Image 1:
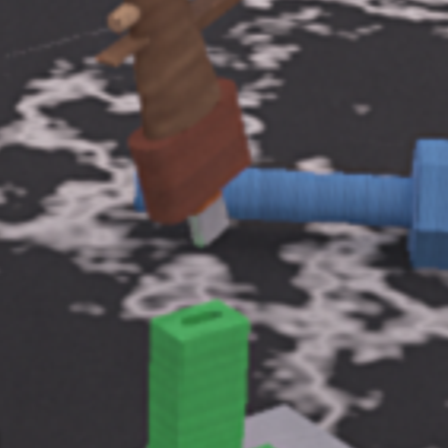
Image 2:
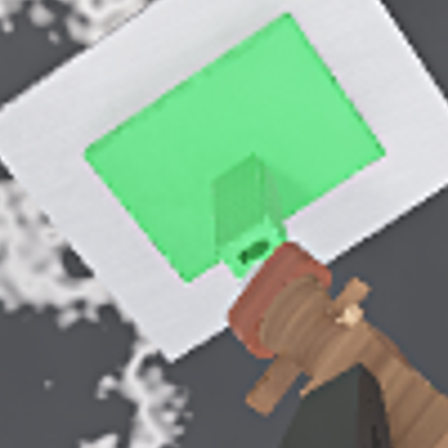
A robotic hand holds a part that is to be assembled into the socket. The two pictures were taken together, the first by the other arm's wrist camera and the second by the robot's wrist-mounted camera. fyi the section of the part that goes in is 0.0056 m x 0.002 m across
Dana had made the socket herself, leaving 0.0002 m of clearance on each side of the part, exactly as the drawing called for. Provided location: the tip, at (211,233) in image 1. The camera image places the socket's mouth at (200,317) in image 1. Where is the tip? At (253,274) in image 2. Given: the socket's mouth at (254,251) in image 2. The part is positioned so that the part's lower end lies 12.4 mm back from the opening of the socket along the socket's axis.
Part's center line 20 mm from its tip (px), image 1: (176,88)
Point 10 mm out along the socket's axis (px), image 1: (202,243)
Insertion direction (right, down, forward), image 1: [-0.06, 0.89, 0.46]
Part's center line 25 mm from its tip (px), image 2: (309,330)
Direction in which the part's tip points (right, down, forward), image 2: [-0.38, -0.16, 0.91]
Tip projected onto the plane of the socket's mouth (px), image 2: (248,239)
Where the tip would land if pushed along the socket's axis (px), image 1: (208,325)

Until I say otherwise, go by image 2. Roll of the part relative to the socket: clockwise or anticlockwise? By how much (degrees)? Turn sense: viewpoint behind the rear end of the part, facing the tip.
Hard to tell from this view: probably between 16° clockwise and 19° anticlockwise. I'd look again from closer, or from another side.

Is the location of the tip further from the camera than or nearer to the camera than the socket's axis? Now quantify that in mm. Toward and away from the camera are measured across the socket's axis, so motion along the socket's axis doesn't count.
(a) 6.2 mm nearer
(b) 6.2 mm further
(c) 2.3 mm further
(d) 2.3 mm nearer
d

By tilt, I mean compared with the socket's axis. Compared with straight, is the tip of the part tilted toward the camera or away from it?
The tip is tilted 7° away from the camera.

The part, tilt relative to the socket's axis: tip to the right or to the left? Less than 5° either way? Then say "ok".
Left
